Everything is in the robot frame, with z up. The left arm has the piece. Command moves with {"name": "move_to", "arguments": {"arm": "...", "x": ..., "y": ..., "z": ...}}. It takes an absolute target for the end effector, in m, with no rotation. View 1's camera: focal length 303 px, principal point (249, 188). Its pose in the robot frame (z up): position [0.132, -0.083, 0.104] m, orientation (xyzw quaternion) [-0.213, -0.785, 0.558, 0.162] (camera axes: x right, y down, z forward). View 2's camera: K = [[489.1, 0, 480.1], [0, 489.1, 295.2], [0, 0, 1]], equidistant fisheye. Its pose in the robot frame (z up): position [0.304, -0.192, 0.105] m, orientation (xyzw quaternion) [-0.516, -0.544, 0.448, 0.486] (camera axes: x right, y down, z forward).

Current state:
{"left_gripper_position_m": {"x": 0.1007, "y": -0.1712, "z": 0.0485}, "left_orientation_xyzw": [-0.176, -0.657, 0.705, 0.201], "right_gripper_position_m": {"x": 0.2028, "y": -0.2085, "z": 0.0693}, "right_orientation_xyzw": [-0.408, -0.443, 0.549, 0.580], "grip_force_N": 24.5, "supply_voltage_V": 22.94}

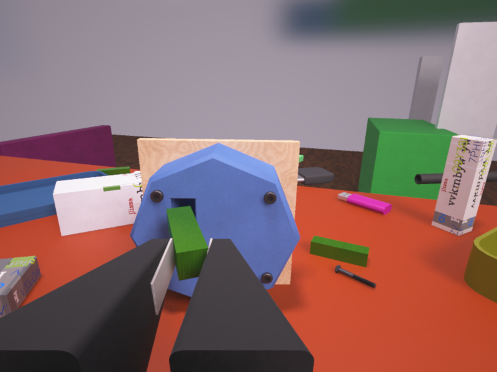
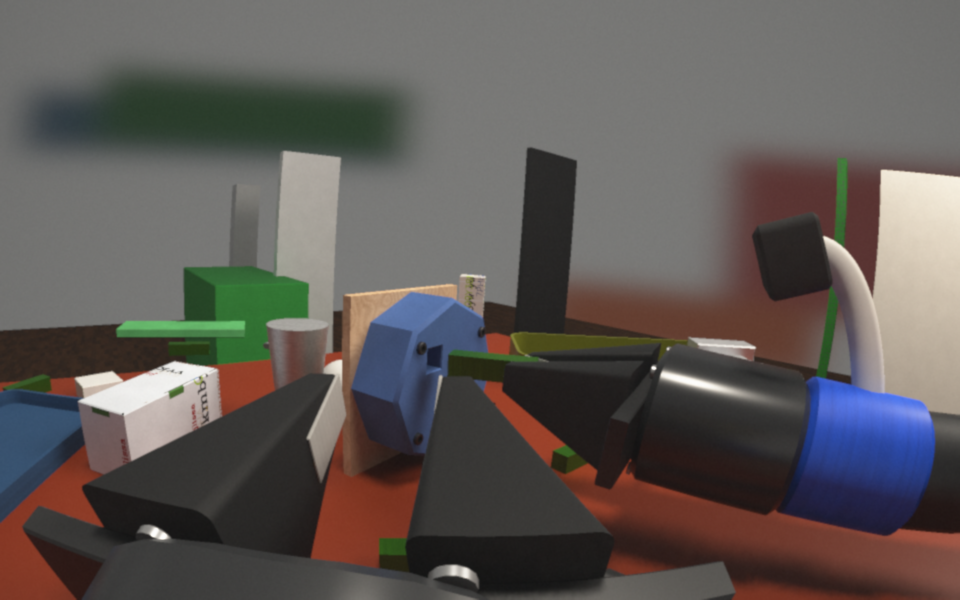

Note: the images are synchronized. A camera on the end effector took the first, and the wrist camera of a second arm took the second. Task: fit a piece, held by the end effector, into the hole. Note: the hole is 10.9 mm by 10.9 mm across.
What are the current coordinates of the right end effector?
{"x": 0.2028, "y": -0.2085, "z": 0.0693}

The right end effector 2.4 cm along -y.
{"name": "move_to", "arguments": {"arm": "right", "x": 0.2028, "y": -0.2325, "z": 0.0693}}
